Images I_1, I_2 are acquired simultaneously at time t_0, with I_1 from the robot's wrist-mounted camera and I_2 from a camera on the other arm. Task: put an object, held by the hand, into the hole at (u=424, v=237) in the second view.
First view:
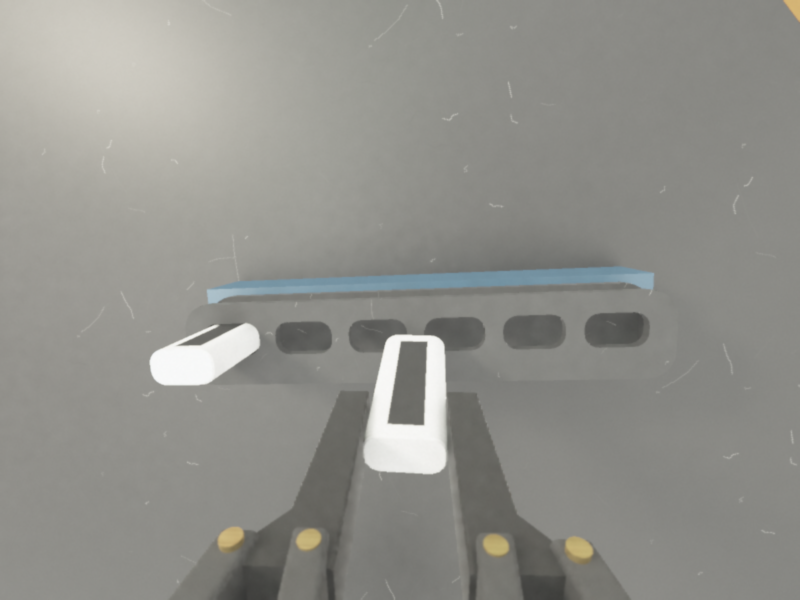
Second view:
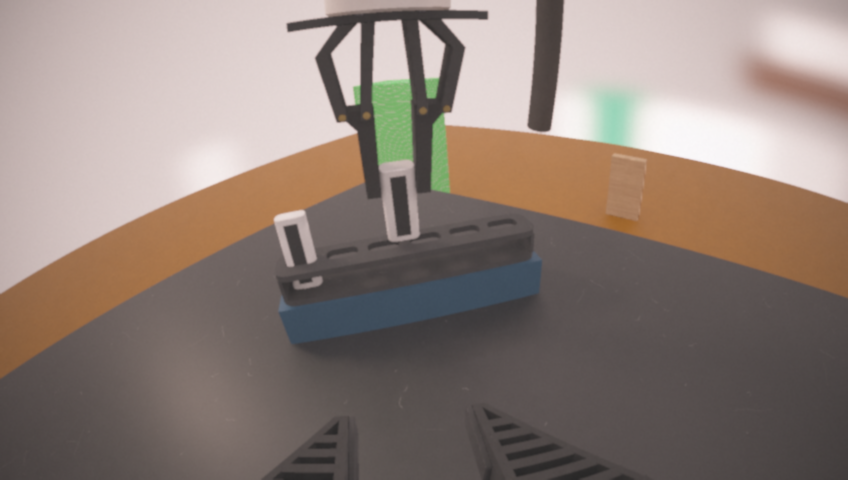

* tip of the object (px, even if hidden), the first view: (414, 349)
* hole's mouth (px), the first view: (454, 334)
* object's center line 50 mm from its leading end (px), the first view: (407, 427)
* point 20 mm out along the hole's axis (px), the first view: (457, 346)
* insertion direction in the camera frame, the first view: [0.09, -0.16, 0.98]
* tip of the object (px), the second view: (403, 235)
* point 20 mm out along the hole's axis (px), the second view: (422, 215)
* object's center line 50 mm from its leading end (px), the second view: (397, 180)
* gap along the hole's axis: 7.6 mm
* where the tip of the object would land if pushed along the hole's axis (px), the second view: (404, 243)
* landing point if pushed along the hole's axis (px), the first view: (415, 344)
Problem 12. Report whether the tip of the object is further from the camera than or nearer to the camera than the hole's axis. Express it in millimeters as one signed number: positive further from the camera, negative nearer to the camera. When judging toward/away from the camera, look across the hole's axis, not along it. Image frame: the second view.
-6.6
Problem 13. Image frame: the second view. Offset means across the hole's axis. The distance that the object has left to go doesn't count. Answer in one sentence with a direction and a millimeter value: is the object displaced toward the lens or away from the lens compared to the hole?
It is displaced 6.6 mm toward the lens.
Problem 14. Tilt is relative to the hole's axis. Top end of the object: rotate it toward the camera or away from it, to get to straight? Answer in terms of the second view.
Away
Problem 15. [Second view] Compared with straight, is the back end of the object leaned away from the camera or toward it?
Toward the camera
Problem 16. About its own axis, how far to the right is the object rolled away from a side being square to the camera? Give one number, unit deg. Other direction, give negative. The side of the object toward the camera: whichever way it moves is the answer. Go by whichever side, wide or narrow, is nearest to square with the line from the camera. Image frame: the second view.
3.8
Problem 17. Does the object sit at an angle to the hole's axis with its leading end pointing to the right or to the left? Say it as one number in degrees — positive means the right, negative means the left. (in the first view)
0.2
